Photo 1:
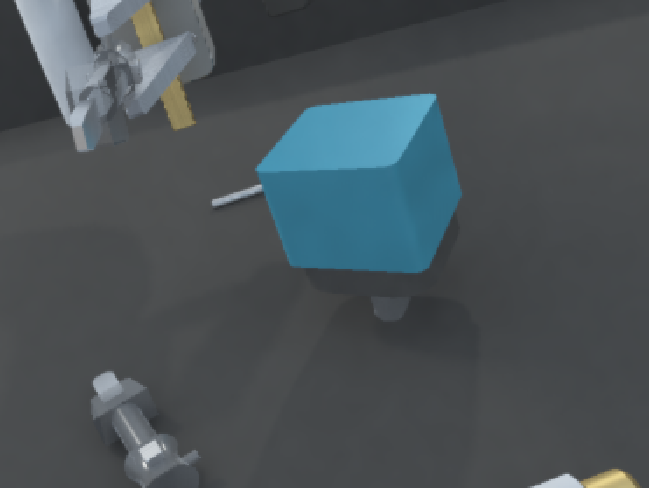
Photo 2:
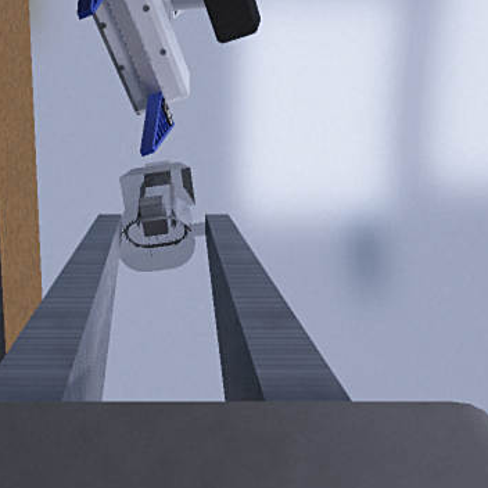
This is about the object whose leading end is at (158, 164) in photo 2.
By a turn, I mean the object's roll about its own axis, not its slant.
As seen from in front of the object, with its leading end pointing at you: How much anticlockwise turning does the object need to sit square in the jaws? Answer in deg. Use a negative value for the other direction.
9

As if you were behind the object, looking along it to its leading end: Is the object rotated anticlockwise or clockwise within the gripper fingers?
anticlockwise

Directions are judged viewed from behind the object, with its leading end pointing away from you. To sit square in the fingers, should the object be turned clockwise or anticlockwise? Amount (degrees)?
9° clockwise
